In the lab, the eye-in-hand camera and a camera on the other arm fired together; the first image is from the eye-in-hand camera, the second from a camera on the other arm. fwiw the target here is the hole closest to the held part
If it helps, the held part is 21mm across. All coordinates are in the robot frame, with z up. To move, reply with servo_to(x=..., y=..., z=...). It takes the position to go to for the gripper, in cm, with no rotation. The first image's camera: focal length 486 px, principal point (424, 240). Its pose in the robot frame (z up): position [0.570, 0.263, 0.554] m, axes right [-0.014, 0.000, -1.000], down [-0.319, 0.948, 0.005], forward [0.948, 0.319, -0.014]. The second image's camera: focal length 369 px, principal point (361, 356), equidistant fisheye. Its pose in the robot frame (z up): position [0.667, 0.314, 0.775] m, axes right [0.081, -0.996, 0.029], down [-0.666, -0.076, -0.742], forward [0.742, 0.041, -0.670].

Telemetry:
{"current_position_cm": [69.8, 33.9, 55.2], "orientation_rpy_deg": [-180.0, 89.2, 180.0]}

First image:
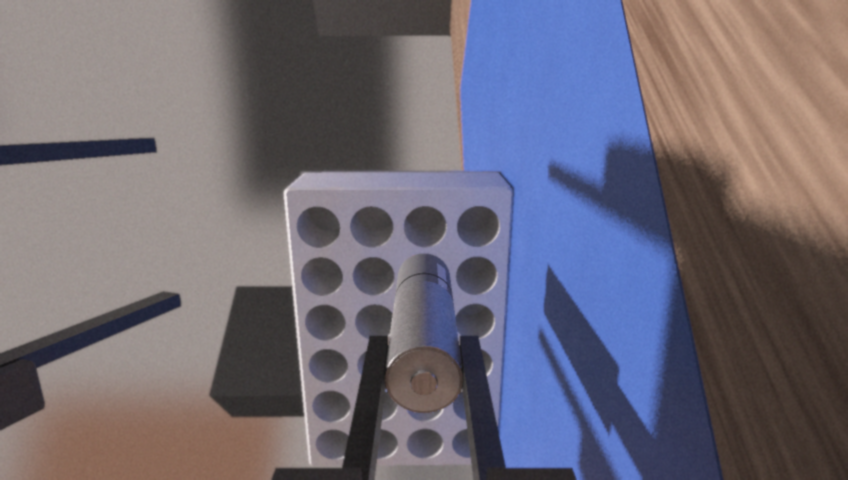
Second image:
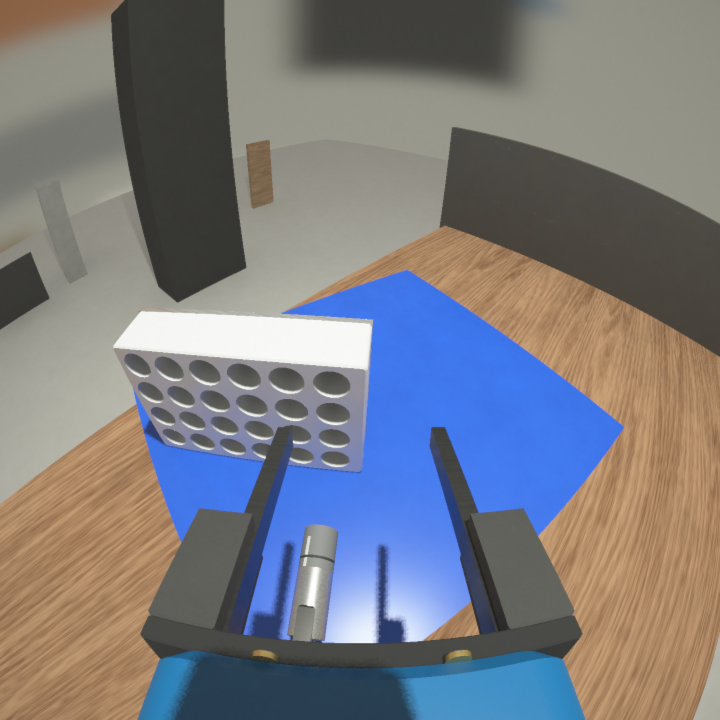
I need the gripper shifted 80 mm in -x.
servo_to(x=61.8, y=33.9, z=55.2)
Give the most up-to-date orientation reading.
[-180.0, 89.2, 180.0]
